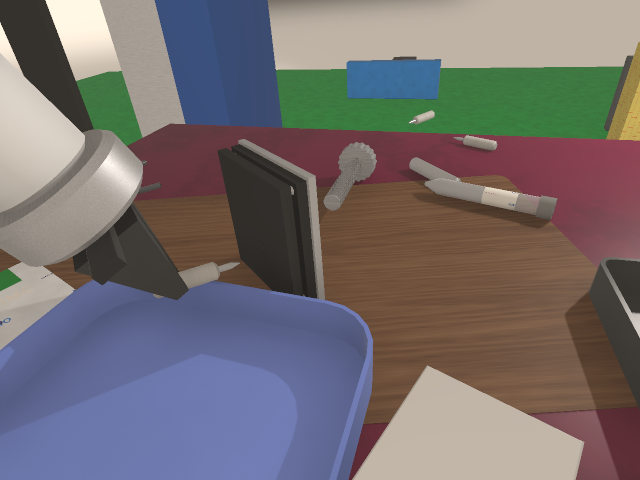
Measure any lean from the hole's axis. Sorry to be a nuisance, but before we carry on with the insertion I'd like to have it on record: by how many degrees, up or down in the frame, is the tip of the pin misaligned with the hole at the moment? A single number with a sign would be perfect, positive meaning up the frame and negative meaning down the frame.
-6°
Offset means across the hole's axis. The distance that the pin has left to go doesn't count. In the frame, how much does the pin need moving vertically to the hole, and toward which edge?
3.0 mm, toward the top edge
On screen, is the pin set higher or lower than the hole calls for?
lower
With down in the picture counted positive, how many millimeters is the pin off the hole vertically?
3.0 mm
